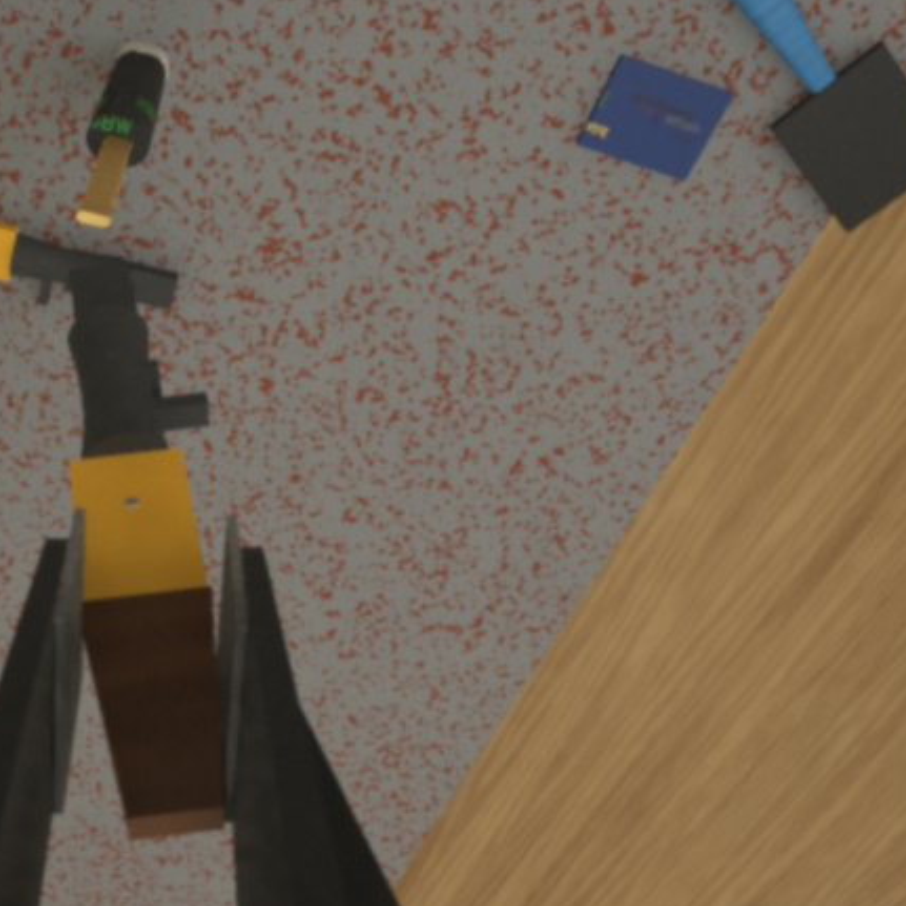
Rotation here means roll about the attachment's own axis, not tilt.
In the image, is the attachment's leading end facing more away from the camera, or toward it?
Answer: away
